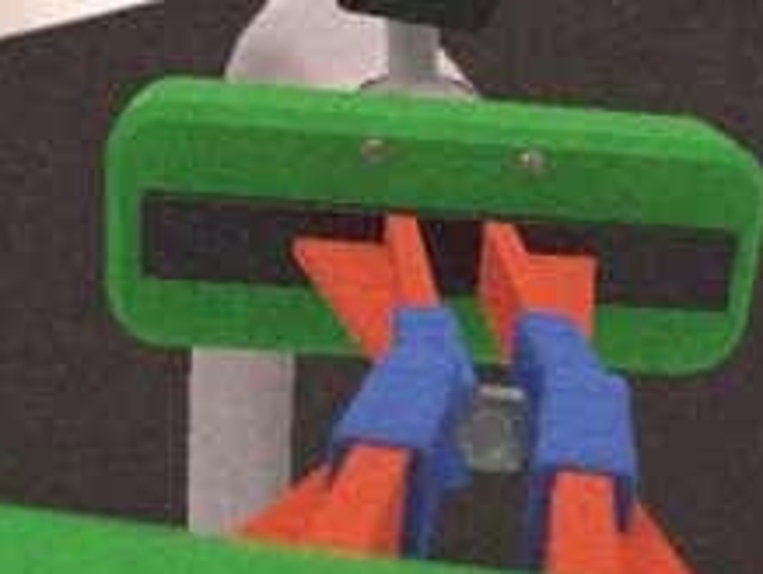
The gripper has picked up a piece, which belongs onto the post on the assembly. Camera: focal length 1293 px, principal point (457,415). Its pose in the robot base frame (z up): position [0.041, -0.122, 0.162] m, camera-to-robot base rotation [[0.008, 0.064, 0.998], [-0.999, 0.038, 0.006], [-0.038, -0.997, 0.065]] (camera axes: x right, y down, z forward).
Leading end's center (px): (496,422)
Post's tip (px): (491,431)
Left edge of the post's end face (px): (470,431)
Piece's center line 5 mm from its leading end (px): (497,433)
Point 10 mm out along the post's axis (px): (489,428)
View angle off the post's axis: 3°
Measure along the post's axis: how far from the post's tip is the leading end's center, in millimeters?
Can't tell exactly when looking along the axis: probably 0 to 16 mm. A look from the side would settle it.
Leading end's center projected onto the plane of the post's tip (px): (498,426)
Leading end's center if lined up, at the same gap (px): (488,427)
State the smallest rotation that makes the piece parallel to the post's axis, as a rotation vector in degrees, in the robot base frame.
[1, 19, -2]
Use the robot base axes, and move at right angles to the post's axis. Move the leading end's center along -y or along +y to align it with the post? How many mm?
1.0 mm +y
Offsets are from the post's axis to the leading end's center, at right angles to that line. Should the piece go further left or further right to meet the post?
left
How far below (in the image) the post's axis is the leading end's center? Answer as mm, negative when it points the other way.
-0.6
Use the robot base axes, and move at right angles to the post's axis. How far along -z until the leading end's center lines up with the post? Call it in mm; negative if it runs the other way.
+0.6
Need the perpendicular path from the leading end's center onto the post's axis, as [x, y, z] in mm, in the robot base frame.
[0.1, 1.0, -0.6]
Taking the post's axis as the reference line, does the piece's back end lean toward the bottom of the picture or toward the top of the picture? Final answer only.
Down
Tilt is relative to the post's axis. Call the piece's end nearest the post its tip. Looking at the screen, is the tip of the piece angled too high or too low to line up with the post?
Too high
